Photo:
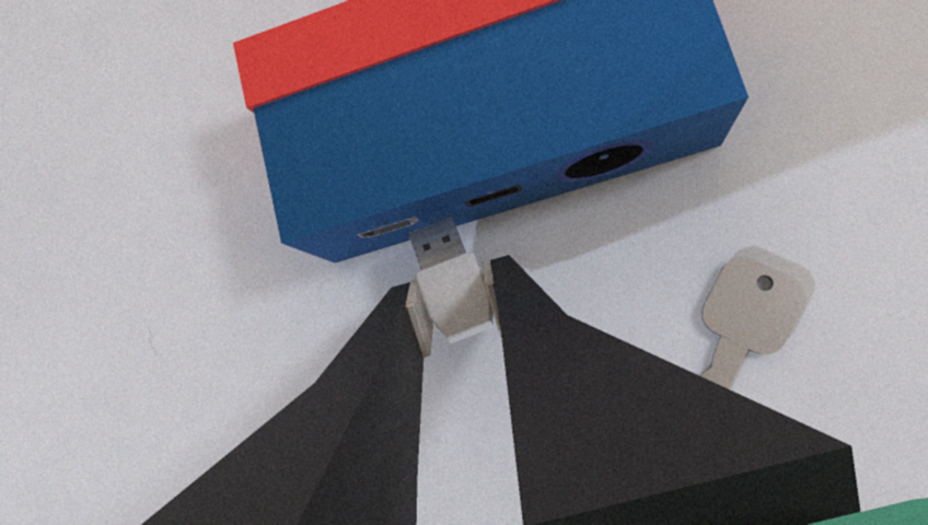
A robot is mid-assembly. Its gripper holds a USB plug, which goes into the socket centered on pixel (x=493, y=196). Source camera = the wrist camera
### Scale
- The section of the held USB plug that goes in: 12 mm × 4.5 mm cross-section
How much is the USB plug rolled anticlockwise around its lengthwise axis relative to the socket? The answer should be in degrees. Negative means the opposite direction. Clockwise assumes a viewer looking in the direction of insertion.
-5

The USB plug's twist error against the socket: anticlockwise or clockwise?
The twist error is clockwise.
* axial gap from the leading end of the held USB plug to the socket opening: 2.4 mm

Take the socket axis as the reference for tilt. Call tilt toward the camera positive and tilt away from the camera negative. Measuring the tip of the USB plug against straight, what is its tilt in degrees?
-10°

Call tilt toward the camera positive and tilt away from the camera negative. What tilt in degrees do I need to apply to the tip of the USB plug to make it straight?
+10°
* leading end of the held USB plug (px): (431, 227)

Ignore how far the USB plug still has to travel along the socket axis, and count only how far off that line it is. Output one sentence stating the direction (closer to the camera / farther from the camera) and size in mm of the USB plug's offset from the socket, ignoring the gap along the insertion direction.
The USB plug is 4.8 mm farther from the camera.

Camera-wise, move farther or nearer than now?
Nearer

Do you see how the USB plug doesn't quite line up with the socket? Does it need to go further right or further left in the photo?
It needs to go further right.

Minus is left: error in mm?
-17.4 mm
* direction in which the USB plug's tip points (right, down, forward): [-0.33, -0.87, 0.37]
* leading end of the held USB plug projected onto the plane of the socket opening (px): (428, 218)
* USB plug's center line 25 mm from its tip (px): (463, 314)
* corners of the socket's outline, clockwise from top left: (468, 201), (516, 186), (518, 191), (472, 205)
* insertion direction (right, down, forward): [-0.25, -0.95, 0.19]

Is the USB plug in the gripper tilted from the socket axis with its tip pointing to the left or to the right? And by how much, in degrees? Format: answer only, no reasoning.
left, 6 deg

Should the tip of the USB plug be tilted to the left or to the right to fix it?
The tip should be tilted to the right.
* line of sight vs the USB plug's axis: 65 deg
